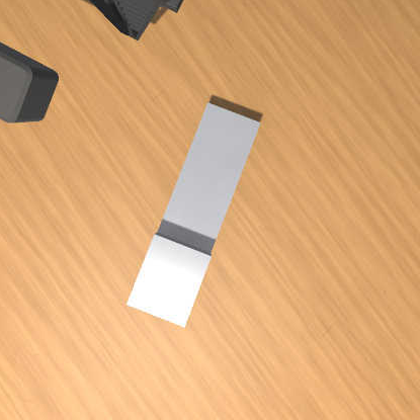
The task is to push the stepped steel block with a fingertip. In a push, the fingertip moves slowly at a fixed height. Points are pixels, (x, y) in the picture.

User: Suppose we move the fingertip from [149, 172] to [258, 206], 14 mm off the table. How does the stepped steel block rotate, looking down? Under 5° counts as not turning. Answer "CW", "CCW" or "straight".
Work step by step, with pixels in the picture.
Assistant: In the picture, it goes mostly right.
The center of mass is at [189, 227].
The push's line passes above the center of mass.
Pushing right, above the center of mass, turns it clockwise.
Answer: CW
